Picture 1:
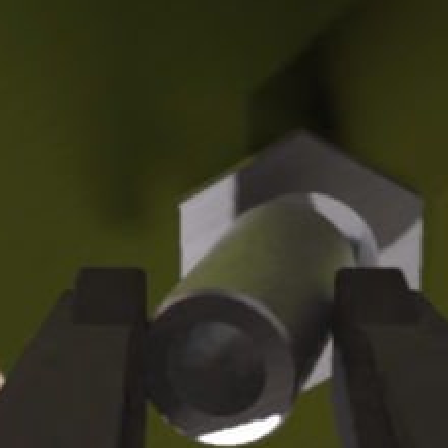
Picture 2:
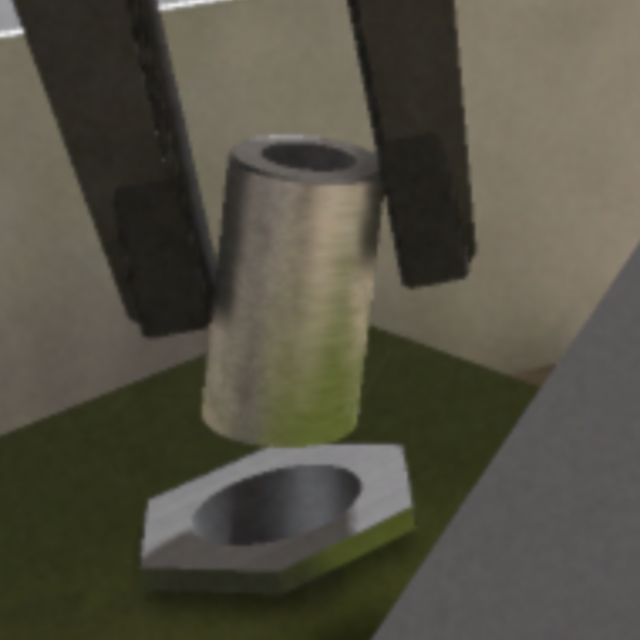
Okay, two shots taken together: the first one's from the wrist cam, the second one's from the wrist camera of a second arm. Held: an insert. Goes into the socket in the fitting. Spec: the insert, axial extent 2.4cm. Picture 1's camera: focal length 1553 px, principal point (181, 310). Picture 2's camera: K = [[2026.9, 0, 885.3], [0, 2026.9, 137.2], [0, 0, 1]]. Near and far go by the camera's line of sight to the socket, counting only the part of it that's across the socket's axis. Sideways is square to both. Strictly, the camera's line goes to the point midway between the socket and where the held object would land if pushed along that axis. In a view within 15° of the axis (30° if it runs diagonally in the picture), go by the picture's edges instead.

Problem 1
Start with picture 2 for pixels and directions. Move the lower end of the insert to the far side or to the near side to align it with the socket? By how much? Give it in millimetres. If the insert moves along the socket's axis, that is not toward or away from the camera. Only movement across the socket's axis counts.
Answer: 3.3 mm to the far side
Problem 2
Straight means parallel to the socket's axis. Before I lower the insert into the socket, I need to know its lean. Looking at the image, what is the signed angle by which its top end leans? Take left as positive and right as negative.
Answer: -16°
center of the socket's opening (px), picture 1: (301, 267)
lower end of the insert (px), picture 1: (285, 271)
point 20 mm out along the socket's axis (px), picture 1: (317, 347)
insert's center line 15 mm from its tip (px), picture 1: (245, 328)
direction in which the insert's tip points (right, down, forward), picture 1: [0.28, -0.34, 0.90]
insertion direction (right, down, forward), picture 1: [0.00, -0.37, 0.93]
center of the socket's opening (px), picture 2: (277, 503)
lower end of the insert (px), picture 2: (280, 415)
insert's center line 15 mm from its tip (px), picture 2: (297, 257)
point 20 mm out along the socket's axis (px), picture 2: (232, 301)
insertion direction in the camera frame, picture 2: [0.11, 0.95, 0.30]
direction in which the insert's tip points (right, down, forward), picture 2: [-0.17, 0.95, 0.25]
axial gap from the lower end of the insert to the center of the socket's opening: 9.7 mm
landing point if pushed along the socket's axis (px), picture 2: (301, 513)
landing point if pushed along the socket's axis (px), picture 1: (279, 237)
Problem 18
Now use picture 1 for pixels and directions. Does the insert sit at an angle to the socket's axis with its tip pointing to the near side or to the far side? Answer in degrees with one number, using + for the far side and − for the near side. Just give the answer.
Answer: 4
